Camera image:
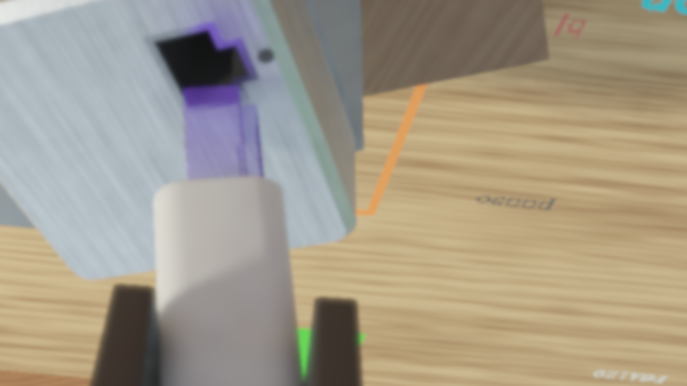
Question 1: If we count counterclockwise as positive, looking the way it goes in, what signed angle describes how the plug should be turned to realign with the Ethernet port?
18°
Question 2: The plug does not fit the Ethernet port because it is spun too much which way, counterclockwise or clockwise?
clockwise
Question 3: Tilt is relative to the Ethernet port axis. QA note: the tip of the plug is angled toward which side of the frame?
Left
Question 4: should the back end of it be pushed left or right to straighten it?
left
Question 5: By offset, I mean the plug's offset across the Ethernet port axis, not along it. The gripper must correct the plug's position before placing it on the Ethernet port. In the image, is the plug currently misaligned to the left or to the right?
To the right
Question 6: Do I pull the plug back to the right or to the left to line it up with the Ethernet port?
left
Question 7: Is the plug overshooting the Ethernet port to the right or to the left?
right
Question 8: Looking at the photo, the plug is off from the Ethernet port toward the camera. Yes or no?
No
